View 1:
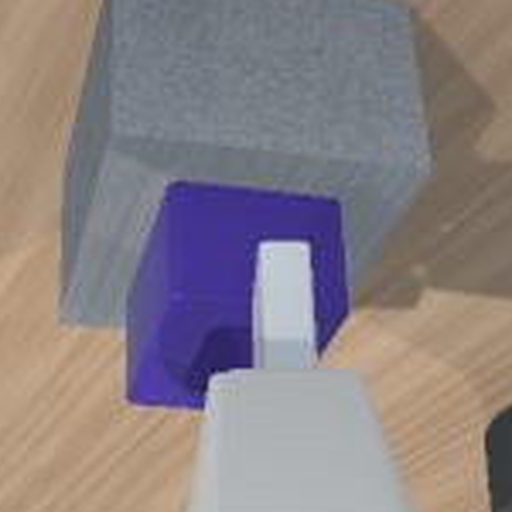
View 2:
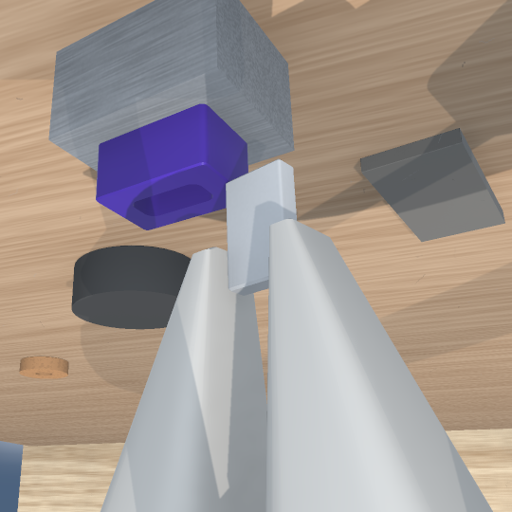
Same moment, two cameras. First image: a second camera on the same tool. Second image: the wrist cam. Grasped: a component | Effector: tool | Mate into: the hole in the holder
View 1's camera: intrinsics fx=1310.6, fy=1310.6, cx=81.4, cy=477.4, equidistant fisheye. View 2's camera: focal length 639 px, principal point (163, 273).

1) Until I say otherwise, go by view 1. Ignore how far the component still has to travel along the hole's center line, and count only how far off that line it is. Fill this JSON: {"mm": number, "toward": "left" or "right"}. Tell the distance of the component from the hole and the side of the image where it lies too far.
{"mm": 6, "toward": "right"}

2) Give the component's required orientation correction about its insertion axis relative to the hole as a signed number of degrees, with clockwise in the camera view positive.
12°

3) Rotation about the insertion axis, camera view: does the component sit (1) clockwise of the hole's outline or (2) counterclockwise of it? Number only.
2

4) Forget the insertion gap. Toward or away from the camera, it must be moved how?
Away from the camera

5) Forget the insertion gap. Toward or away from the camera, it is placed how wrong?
Too much toward the camera

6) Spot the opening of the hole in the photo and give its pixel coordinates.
(231, 362)

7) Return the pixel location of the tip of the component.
(279, 274)

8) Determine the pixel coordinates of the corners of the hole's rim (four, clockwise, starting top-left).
(211, 323), (289, 330), (248, 396), (178, 390)

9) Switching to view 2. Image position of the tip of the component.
(258, 174)

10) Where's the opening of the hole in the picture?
(172, 201)

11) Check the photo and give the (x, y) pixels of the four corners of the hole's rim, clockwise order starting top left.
(128, 203), (196, 181), (217, 198), (151, 218)

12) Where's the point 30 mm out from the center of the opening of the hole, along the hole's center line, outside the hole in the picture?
(171, 329)

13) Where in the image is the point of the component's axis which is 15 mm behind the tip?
(261, 240)

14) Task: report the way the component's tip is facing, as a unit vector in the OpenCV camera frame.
[0.01, -0.93, 0.36]

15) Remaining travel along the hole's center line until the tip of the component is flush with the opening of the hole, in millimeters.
0 mm

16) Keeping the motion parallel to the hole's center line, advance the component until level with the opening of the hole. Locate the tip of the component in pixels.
(258, 173)

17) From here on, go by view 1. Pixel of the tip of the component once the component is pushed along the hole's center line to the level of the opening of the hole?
(279, 272)

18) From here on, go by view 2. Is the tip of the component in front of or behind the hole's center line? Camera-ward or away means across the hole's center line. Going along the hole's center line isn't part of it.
in front

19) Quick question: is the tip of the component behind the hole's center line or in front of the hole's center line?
in front
